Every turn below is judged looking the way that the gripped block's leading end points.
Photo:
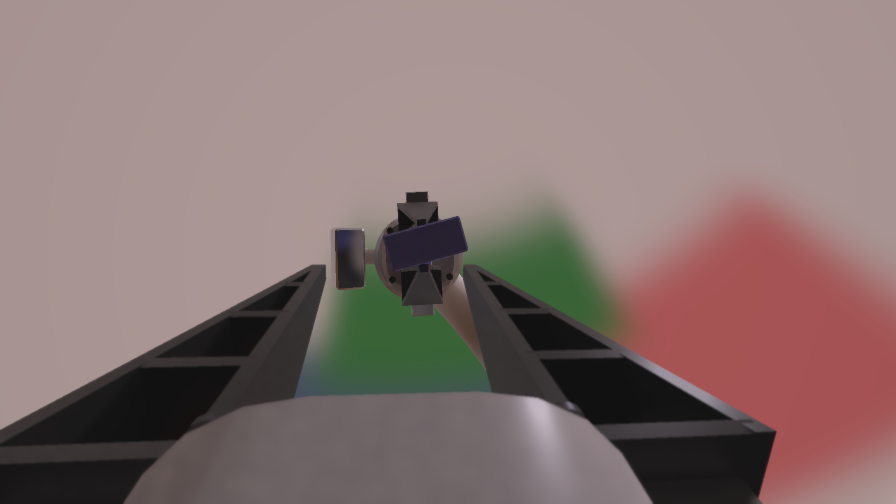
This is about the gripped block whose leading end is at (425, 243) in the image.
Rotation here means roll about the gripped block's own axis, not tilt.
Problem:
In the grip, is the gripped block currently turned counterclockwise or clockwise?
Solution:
Clockwise
